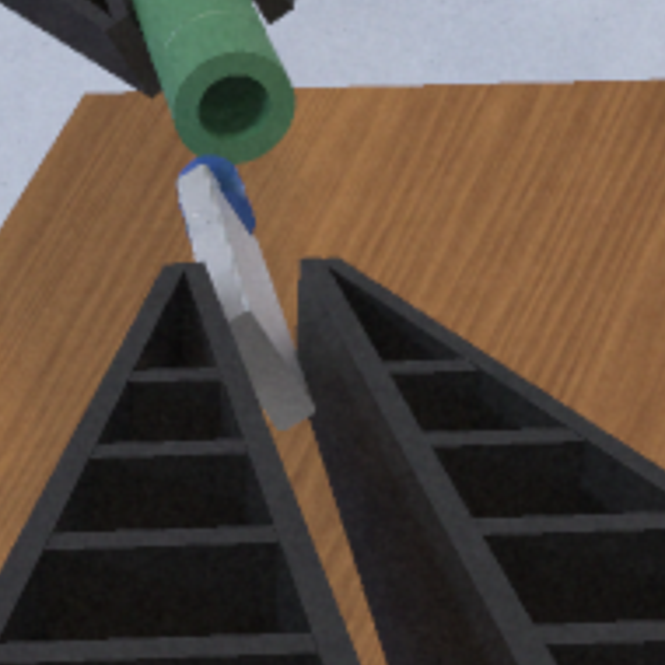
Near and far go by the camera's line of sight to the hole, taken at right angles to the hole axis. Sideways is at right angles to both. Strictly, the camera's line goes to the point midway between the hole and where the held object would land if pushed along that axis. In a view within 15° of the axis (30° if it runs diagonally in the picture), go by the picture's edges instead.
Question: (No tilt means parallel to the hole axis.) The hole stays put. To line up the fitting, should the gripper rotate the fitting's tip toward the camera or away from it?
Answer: Rotate the tip 11° toward the camera.
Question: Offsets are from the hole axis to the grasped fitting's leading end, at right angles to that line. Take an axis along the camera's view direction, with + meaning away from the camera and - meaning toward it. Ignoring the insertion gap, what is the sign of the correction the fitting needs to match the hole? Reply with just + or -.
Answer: -
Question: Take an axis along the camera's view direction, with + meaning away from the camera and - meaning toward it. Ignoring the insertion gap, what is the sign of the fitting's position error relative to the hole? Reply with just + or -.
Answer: +
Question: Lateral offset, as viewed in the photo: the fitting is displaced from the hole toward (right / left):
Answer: Left
